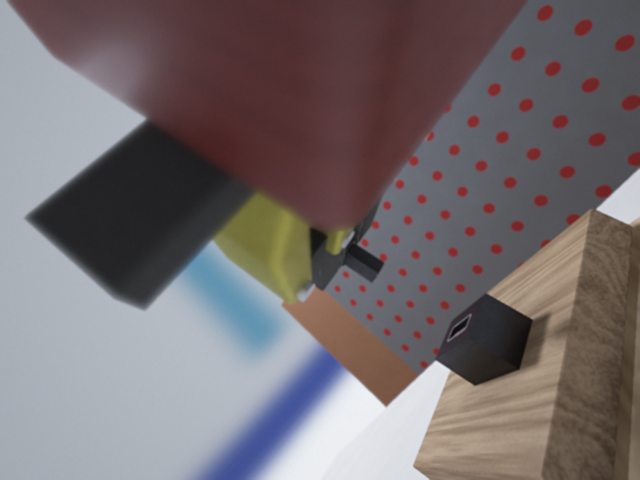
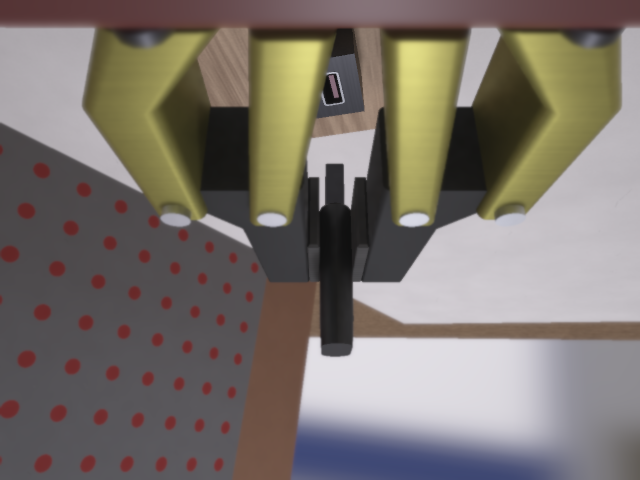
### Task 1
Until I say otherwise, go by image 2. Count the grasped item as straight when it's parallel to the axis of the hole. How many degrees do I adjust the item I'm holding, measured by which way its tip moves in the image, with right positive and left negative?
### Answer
-1.8°
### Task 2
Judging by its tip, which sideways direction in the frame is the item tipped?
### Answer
Right
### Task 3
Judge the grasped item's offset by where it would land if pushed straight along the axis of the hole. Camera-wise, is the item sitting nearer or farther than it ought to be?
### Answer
nearer
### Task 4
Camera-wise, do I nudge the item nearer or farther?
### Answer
farther
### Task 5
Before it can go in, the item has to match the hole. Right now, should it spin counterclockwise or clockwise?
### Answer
counterclockwise
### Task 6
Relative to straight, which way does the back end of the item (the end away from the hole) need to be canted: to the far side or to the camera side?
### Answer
Far side
